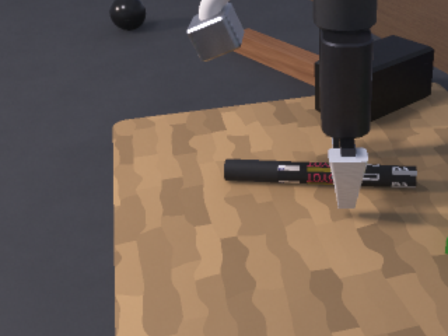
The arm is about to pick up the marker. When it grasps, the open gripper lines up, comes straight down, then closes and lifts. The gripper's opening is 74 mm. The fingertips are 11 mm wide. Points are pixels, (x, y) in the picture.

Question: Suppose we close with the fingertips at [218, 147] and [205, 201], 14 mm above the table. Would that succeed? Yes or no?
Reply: No
